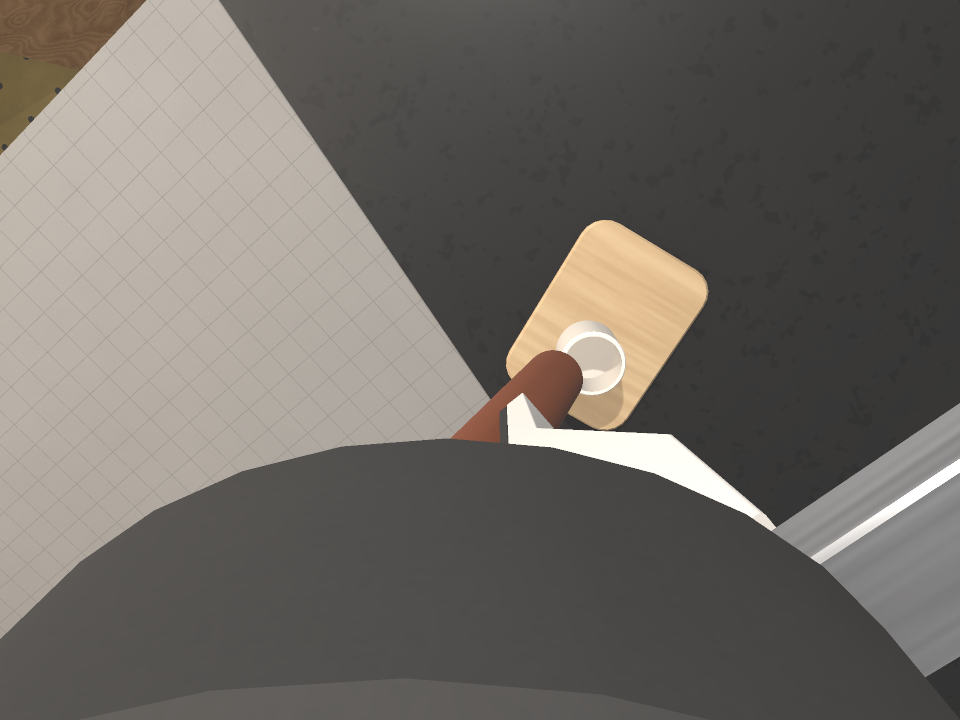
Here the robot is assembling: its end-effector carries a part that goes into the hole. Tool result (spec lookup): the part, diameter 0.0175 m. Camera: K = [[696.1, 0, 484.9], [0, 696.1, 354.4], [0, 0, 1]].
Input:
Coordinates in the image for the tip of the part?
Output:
[554, 378]
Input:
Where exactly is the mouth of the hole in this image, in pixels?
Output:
[592, 364]
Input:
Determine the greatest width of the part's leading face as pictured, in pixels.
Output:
58
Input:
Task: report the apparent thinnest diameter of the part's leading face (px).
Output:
55
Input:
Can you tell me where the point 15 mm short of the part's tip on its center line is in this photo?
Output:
[544, 391]
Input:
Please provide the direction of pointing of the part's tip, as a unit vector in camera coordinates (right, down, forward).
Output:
[0.28, -0.20, 0.94]
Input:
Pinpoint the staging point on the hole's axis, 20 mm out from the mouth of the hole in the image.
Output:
[600, 382]
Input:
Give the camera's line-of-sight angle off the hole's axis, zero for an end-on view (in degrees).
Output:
17
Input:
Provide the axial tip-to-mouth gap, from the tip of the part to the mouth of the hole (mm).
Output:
20
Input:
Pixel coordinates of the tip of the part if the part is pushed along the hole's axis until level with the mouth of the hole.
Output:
[550, 361]
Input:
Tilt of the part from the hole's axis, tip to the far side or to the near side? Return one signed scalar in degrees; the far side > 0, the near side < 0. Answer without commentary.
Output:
7
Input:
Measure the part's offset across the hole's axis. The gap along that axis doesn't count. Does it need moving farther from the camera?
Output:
Yes.
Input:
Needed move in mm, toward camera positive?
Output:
-6 mm
